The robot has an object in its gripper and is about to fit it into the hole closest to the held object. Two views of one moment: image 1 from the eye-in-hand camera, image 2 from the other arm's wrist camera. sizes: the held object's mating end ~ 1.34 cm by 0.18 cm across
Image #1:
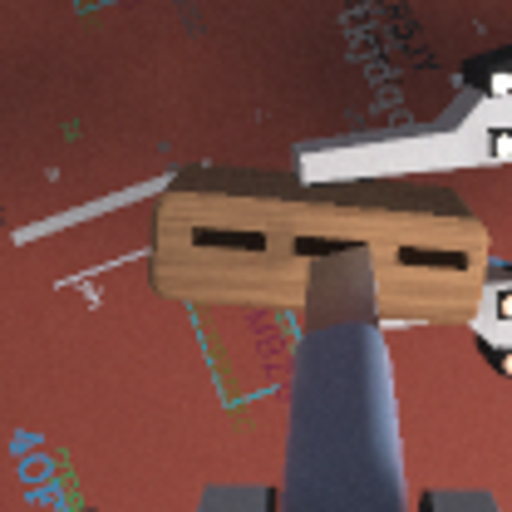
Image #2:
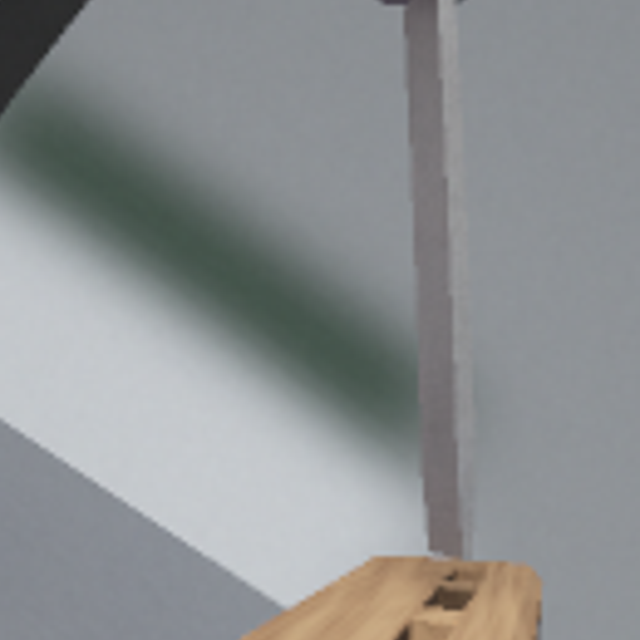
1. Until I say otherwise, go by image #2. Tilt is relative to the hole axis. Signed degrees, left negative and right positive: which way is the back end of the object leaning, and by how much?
-4°
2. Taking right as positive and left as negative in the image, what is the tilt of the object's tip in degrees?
4°
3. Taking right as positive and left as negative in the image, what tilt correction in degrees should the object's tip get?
-4°
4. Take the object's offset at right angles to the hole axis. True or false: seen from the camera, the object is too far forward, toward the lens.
True
